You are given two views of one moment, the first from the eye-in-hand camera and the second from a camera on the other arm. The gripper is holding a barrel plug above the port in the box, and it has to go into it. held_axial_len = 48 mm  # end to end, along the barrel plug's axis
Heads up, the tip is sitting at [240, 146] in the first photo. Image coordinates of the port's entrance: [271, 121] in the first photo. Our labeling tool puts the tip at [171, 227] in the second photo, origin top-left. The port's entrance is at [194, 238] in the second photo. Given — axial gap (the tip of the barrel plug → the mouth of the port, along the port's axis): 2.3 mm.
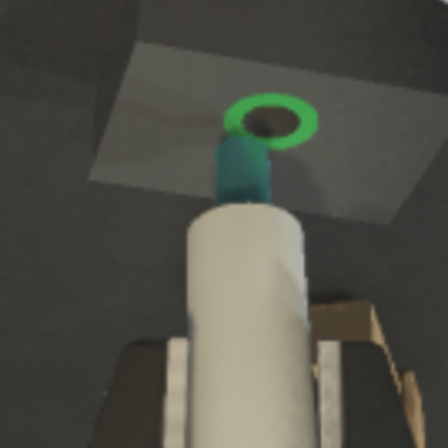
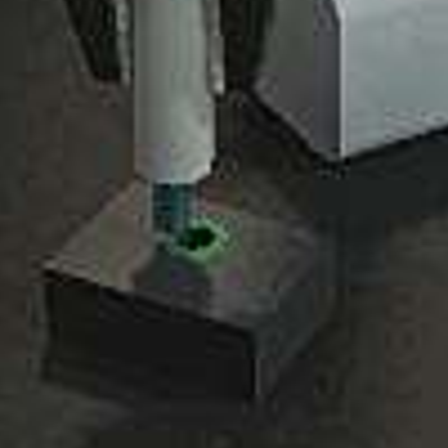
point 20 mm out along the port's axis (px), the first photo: [272, 293]
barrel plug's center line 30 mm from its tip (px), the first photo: [252, 416]
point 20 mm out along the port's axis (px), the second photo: [190, 124]
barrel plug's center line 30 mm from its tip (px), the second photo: [174, 49]
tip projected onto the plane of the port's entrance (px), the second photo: [172, 240]
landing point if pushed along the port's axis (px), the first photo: [241, 128]
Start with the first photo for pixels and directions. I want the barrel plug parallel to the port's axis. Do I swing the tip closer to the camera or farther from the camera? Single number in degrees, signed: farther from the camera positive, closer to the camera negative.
-2
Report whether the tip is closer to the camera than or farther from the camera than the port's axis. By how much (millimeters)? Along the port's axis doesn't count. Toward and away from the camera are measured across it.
farther, 1 mm
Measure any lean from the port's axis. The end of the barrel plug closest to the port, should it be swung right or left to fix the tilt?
It should be swung right.
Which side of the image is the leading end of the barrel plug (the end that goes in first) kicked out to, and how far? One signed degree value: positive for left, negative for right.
2°
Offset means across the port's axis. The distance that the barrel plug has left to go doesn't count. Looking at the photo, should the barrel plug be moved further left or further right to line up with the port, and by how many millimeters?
Further right, 3 mm
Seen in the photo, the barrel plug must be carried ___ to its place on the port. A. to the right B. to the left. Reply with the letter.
A
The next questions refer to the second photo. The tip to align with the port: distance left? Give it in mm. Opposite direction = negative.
-3
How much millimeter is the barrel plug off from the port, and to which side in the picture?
3 mm to the left
